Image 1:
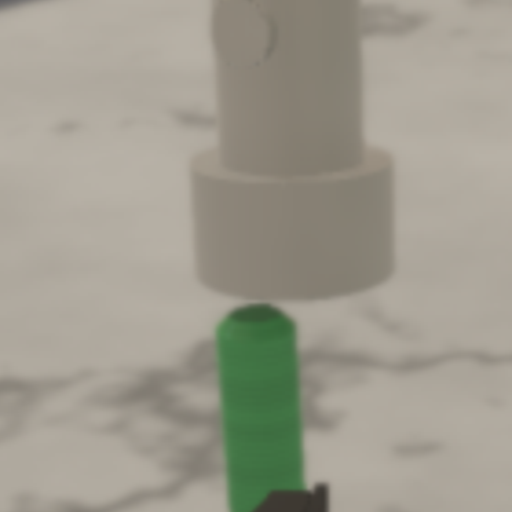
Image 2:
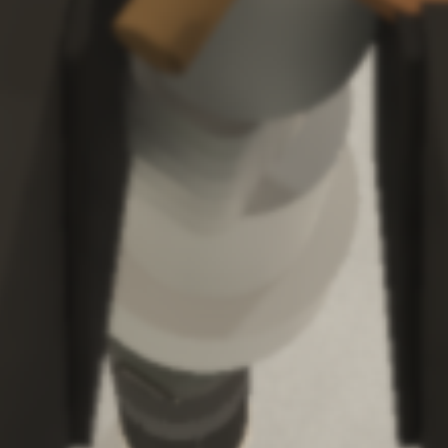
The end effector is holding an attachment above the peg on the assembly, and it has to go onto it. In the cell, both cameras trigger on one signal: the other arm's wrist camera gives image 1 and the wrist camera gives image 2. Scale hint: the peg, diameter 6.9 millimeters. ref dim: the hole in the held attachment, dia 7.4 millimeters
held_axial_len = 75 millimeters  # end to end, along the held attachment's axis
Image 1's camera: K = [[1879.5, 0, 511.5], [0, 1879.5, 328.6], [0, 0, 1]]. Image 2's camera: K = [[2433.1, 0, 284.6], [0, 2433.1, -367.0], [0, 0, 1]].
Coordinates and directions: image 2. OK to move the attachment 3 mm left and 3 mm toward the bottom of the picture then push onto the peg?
Not yet. That move goes the wrong way. Tilt the attachment's upper end 3° left, pivoting on its bottom. Shift the attachment 3 mm left and 3 mm toward the top of the picture. Then push it straight on.
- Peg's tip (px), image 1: [255, 312]
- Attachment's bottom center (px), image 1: [295, 273]
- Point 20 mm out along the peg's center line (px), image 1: [239, 79]
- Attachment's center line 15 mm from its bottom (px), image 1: [289, 98]
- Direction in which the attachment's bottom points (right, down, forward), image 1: [0.00, 0.95, 0.31]
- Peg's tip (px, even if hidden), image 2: [167, 187]
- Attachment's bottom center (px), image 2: [206, 232]
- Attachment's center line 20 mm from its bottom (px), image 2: [224, 145]
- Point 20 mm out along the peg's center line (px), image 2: [159, 90]
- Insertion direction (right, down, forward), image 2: [-0.02, 0.47, 0.88]
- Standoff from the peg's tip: 2 mm
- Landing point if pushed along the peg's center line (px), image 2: [206, 242]
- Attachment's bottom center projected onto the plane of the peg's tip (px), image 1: [297, 300]
